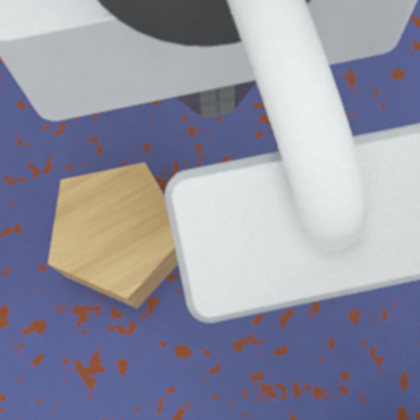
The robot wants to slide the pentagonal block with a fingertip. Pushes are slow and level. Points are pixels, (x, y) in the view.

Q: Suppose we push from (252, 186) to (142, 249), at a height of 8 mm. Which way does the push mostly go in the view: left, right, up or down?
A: left

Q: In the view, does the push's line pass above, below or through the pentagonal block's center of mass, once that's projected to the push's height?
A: Below it

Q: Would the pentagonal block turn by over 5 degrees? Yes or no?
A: Yes
